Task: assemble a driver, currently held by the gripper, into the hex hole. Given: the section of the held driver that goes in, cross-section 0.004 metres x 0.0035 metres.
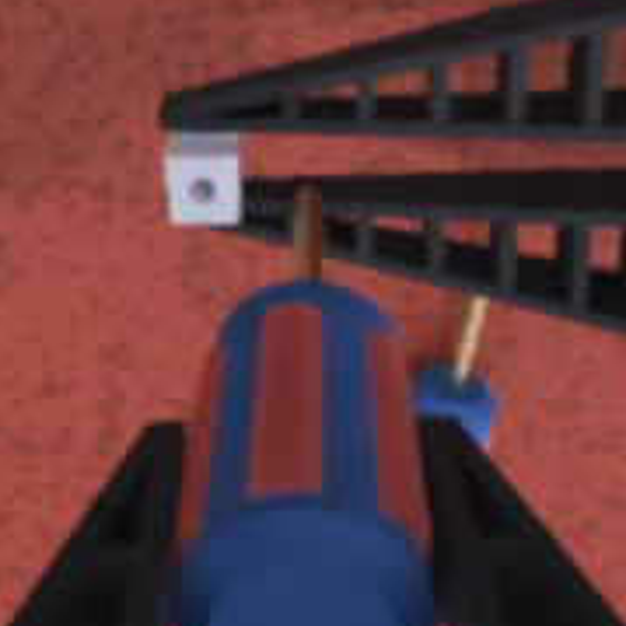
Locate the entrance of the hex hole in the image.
(202, 191)

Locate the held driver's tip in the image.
(309, 196)

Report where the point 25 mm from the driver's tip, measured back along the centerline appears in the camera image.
(308, 279)

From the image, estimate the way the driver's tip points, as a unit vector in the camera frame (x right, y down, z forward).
[0.04, -0.33, 0.94]

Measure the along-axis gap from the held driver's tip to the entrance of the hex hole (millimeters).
3 mm

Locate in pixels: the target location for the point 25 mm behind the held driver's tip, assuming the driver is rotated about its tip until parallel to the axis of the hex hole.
(316, 283)

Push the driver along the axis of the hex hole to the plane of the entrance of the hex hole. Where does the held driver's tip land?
(308, 186)

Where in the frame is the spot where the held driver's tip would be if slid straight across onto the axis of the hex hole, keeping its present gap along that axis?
(201, 200)

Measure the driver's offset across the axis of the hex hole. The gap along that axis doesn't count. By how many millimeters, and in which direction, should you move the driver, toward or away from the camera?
1 mm away from the camera

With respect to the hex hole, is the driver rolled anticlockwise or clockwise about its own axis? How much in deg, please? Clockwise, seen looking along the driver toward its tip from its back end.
Unclear from this view: somewhere between 30° clockwise and 4° anticlockwise. A closer look or another angle would help.

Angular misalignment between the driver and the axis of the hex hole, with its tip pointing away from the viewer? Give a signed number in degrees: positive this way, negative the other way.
1

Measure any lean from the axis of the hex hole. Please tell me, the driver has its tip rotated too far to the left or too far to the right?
Too far to the right.

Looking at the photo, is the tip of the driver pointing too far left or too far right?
It's pointing too far right.
